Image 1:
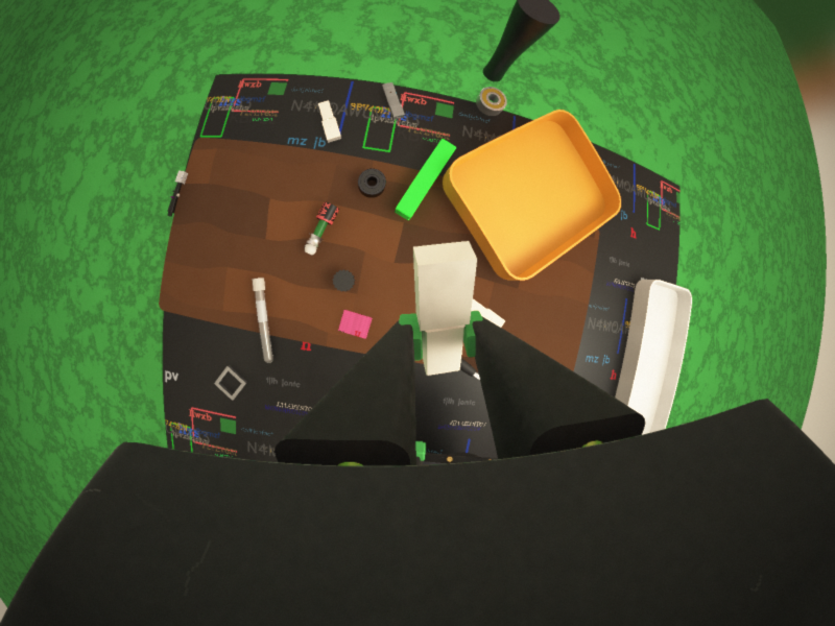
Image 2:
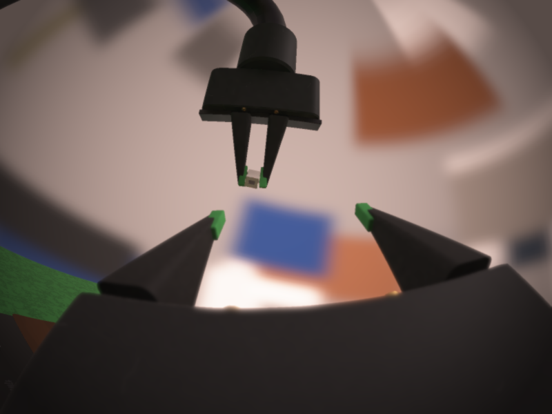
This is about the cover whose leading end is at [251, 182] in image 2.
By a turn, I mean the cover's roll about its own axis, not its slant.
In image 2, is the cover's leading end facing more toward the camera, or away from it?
Toward
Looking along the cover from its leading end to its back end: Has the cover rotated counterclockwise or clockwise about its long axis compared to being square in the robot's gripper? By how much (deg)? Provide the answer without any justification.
7° clockwise
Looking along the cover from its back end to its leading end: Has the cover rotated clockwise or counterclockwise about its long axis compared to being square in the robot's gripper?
Counterclockwise
